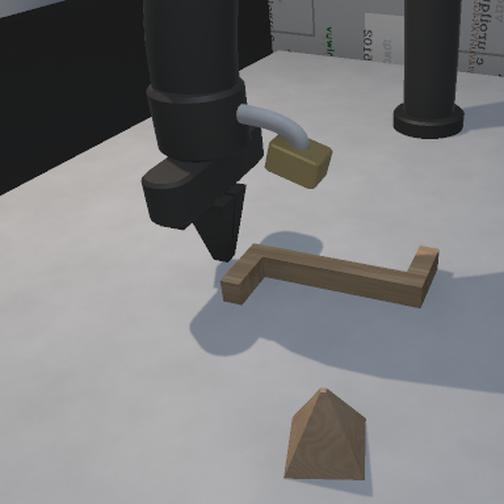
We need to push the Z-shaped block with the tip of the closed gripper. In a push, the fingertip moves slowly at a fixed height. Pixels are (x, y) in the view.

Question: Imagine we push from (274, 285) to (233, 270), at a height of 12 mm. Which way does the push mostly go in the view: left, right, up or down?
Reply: left

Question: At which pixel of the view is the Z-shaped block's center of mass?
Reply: (333, 274)

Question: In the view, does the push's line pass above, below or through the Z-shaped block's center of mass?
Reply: Below it

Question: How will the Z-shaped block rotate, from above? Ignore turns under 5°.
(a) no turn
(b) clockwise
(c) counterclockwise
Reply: b
